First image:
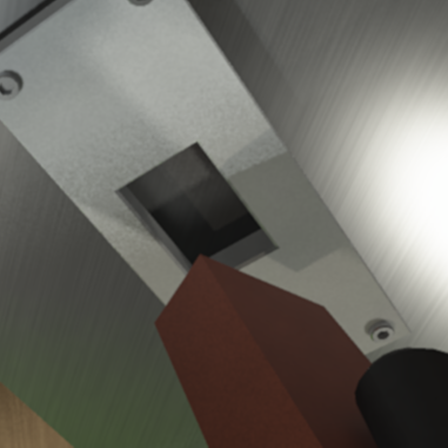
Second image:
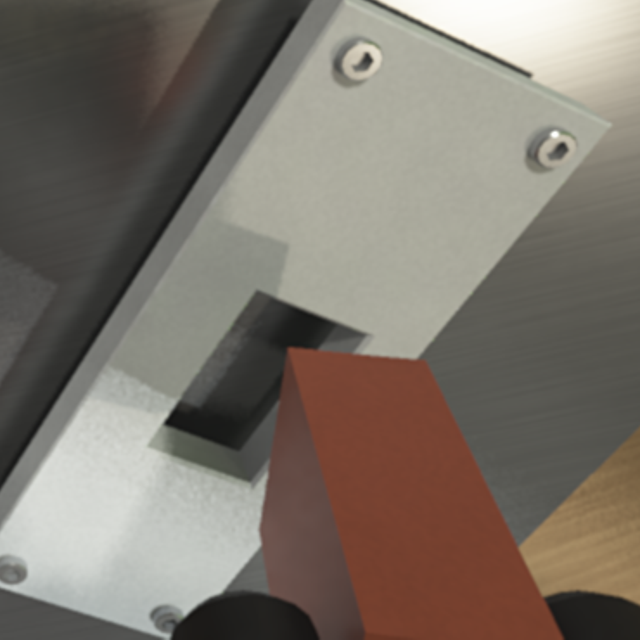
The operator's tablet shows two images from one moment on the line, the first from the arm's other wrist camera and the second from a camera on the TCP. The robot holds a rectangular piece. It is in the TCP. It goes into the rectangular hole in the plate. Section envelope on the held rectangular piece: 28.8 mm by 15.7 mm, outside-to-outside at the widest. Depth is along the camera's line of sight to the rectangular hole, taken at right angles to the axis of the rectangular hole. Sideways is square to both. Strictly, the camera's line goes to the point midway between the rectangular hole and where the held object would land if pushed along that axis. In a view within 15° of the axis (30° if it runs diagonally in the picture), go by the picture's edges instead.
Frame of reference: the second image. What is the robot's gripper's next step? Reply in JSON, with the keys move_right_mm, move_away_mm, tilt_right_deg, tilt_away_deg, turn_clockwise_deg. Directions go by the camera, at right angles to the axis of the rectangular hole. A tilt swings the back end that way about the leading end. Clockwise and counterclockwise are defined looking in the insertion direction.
{"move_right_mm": -7.3, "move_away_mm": 5.0, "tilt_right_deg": 6, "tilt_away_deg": 8, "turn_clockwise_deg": 24}
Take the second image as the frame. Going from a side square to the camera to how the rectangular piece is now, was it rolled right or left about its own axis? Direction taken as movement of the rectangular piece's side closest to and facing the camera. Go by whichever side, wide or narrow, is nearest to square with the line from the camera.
Right
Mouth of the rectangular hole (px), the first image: (198, 220)
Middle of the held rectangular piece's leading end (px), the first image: (240, 314)
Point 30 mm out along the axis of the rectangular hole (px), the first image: (237, 331)
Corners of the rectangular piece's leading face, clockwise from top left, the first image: (200, 254), (324, 306), (276, 369), (154, 323)
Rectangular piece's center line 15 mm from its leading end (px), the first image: (278, 374)
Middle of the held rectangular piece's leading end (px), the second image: (337, 449)
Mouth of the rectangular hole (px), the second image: (254, 395)
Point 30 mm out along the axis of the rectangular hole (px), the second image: (322, 570)
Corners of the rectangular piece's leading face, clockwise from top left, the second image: (287, 347), (425, 360), (383, 544), (258, 530)
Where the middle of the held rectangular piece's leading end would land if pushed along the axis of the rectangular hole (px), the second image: (292, 354)
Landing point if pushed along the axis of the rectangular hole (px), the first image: (216, 249)
